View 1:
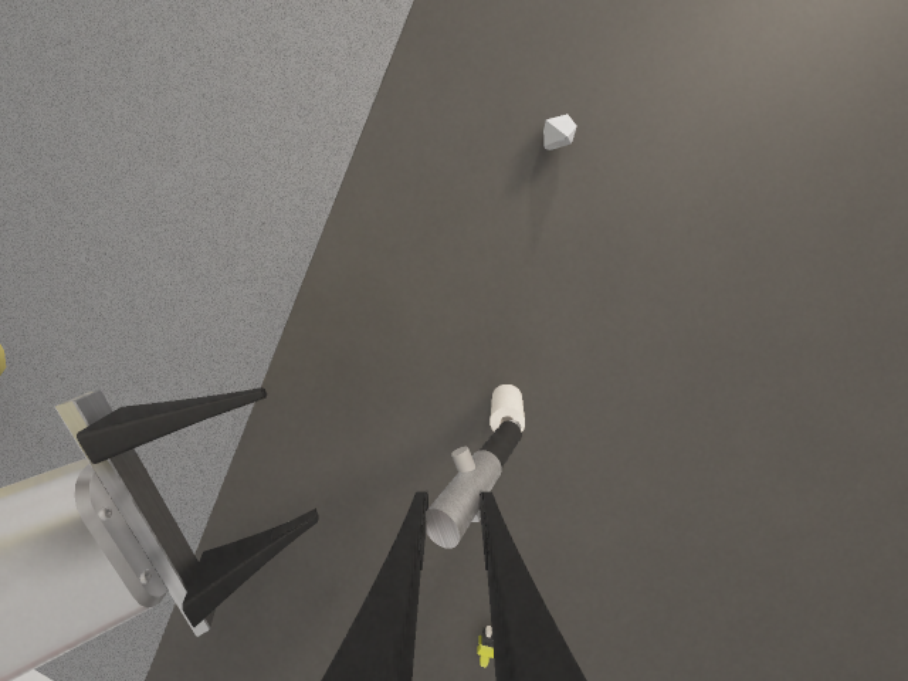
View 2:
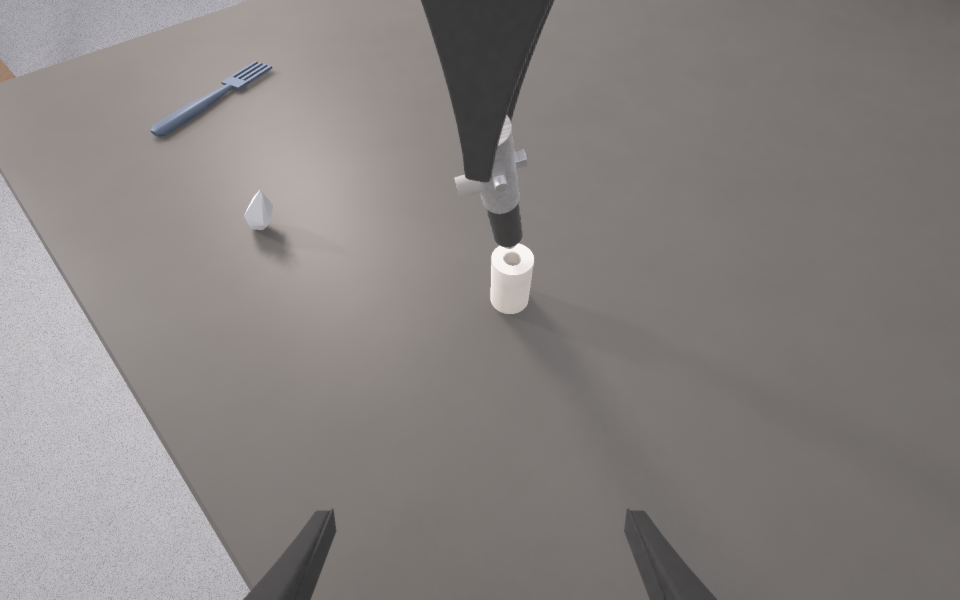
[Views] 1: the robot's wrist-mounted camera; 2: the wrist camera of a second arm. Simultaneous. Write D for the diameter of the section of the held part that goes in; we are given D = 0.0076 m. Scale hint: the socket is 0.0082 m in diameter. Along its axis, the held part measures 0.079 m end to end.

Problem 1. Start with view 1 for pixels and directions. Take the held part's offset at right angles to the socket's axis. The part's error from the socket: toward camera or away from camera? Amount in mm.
Toward camera, 2 mm.

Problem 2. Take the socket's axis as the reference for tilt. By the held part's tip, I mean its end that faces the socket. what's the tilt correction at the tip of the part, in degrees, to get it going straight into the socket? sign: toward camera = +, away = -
+5°

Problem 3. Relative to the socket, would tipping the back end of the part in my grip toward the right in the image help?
Yes

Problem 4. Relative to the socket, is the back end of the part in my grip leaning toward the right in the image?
No

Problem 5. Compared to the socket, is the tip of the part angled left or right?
Right.

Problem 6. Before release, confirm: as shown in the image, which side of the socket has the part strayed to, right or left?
Right
